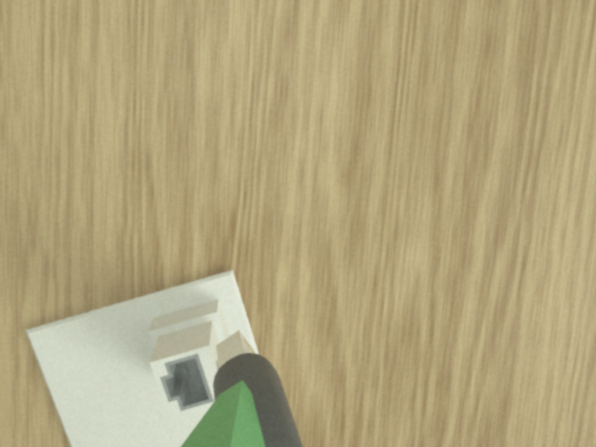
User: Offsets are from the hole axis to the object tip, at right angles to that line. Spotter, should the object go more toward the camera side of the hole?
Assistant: No
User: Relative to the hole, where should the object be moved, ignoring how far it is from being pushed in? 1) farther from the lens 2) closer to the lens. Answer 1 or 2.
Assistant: 1
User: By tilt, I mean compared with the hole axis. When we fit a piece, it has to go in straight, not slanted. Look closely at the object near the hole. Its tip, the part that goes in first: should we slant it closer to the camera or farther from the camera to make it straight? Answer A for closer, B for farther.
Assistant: A
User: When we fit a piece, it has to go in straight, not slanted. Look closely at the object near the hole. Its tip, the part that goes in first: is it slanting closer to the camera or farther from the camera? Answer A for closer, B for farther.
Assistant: B
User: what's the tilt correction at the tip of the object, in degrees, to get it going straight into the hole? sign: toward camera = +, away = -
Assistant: +2°
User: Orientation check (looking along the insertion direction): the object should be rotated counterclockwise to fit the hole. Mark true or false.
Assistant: False
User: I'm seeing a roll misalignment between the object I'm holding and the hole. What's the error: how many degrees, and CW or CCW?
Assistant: 17° CCW
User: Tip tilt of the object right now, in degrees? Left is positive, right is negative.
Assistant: +5°
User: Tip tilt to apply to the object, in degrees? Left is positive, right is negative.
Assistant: -5°
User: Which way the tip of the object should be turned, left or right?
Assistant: It should be turned to the right.
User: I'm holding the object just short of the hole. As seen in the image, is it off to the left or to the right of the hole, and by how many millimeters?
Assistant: To the right, 12.0 mm
